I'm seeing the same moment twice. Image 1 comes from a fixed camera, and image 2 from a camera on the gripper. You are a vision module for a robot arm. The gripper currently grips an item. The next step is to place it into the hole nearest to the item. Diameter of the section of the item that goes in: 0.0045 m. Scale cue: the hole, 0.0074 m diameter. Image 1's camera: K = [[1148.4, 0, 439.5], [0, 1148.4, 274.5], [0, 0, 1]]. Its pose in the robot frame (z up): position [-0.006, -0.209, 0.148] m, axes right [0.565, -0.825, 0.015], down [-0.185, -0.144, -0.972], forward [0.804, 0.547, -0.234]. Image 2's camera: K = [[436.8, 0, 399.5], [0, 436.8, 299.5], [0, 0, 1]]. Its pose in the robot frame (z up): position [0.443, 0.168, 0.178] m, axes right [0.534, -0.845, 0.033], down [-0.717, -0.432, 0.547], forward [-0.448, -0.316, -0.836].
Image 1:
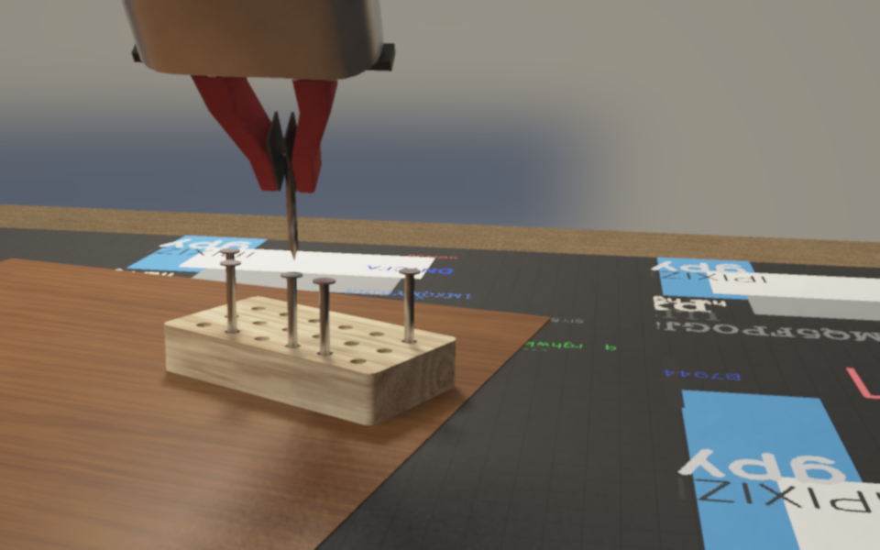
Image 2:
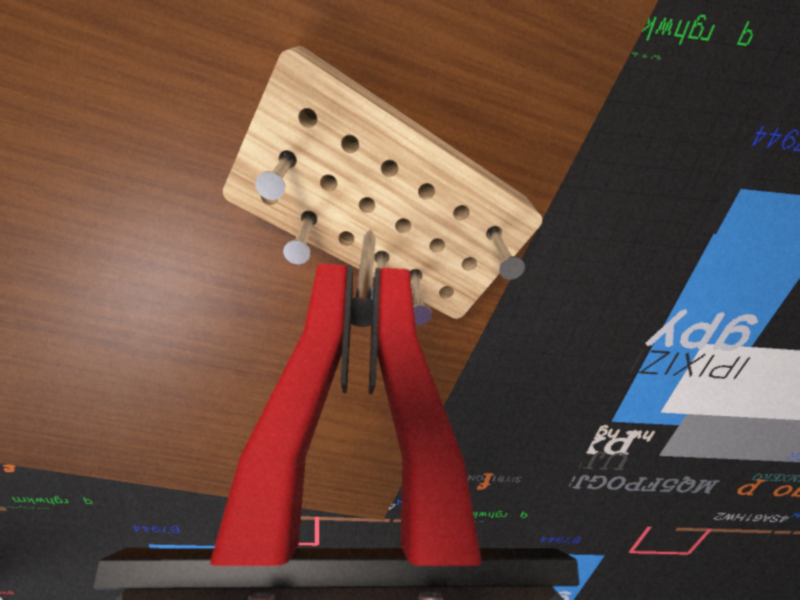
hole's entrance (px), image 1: [289, 329]
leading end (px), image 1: [294, 260]
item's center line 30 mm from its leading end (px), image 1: [291, 197]
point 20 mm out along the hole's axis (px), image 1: [288, 287]
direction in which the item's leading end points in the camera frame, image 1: [0.01, 0.96, 0.28]
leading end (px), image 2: [370, 229]
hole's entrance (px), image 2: [367, 205]
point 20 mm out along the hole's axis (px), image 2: [365, 223]
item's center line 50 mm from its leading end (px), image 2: [361, 313]
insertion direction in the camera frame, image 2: [-0.03, -0.55, 0.84]
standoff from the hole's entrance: 32.3 mm
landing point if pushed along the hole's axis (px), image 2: [372, 198]
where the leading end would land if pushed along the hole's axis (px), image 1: [295, 327]
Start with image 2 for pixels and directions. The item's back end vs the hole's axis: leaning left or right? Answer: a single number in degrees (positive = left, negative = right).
1
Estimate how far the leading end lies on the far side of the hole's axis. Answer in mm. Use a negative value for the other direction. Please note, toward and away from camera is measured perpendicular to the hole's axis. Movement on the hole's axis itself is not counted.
-3.3
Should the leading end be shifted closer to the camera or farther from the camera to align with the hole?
farther
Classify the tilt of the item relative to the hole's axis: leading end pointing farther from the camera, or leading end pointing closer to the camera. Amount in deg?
closer, 3°
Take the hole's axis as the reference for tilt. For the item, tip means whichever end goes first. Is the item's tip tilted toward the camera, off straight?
Yes.
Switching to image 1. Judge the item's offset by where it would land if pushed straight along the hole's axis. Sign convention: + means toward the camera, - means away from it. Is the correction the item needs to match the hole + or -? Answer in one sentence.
The correction is +.
